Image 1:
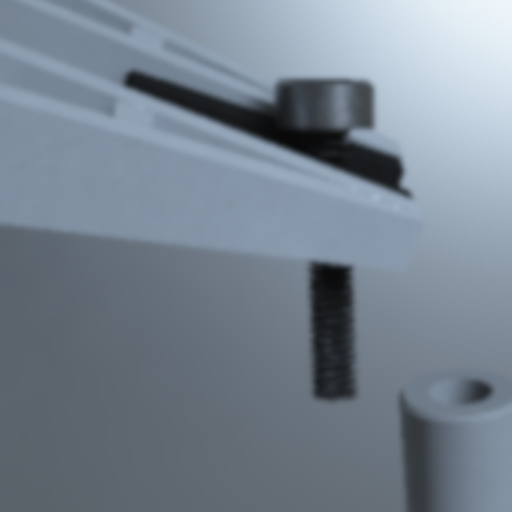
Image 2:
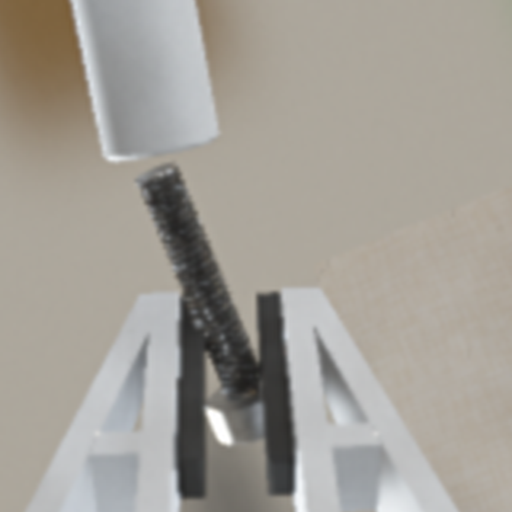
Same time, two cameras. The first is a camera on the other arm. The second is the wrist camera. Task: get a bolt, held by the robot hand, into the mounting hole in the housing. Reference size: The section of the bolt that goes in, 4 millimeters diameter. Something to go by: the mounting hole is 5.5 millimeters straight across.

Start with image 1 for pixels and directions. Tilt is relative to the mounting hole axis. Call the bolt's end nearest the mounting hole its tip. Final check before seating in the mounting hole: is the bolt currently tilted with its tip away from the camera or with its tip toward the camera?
It is tilted with its tip 11° toward the camera.
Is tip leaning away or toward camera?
toward
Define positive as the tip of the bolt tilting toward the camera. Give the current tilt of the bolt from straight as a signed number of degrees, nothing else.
11
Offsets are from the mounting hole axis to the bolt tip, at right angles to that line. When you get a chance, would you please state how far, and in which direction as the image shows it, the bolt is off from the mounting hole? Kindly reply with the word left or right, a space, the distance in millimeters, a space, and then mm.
left 11 mm
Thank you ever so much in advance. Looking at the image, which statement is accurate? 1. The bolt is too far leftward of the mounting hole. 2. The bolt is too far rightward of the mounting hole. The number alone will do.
1
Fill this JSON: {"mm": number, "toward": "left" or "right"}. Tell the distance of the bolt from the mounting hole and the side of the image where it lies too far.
{"mm": 11, "toward": "left"}
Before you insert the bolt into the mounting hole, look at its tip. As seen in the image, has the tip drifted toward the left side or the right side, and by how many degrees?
The left side, 2 degrees
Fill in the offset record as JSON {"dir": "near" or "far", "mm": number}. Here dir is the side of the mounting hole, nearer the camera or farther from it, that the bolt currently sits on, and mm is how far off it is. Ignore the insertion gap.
{"dir": "near", "mm": 1}
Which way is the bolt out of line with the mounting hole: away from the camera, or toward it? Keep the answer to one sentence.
It is out of line toward the camera.
